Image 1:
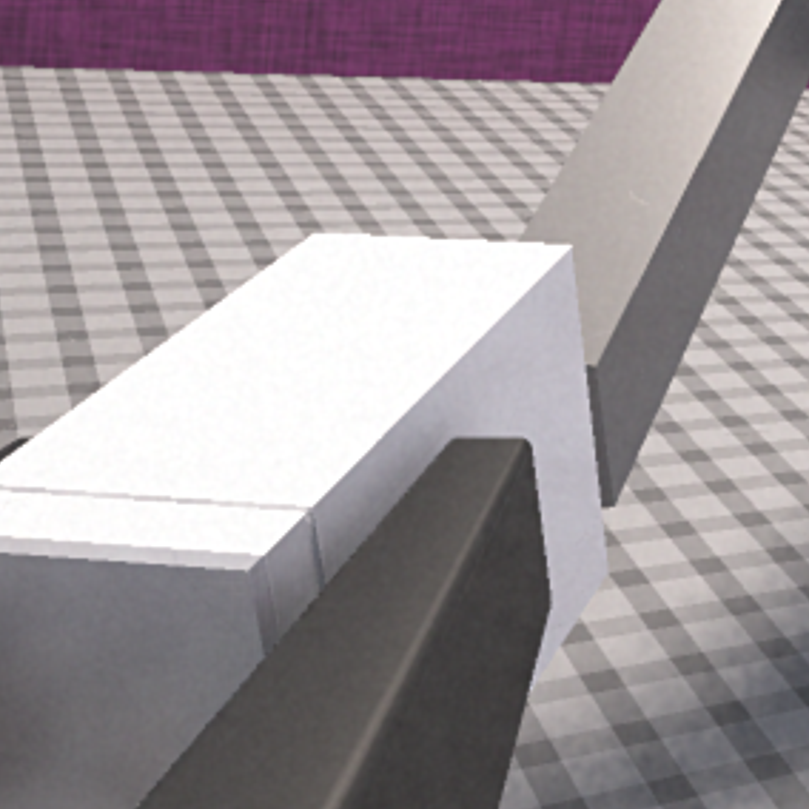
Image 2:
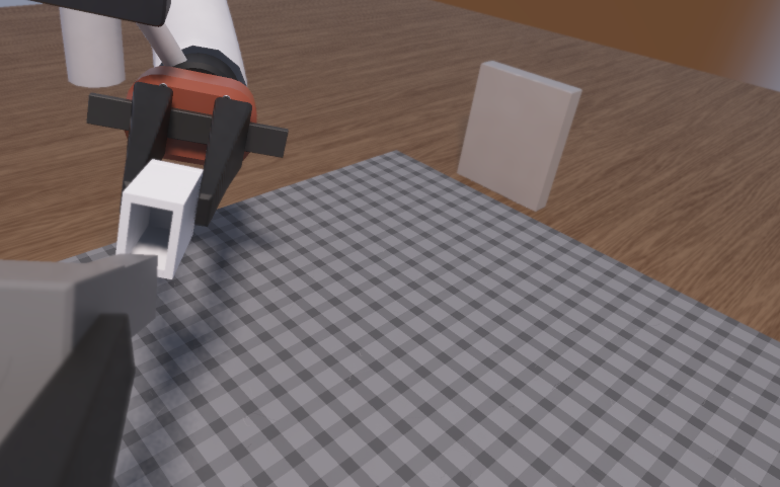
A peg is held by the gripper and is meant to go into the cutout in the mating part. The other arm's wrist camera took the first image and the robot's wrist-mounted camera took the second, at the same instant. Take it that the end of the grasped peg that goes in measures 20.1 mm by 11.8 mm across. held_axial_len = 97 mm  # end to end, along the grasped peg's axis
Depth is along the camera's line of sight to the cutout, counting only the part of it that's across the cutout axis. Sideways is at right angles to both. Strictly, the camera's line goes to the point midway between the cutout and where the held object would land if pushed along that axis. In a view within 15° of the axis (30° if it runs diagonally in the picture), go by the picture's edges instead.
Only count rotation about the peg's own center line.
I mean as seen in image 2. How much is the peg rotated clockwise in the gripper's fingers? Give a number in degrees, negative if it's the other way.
2.9
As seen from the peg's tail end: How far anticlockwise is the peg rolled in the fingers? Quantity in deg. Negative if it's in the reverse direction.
-2.9
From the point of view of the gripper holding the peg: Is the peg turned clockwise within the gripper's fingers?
Yes
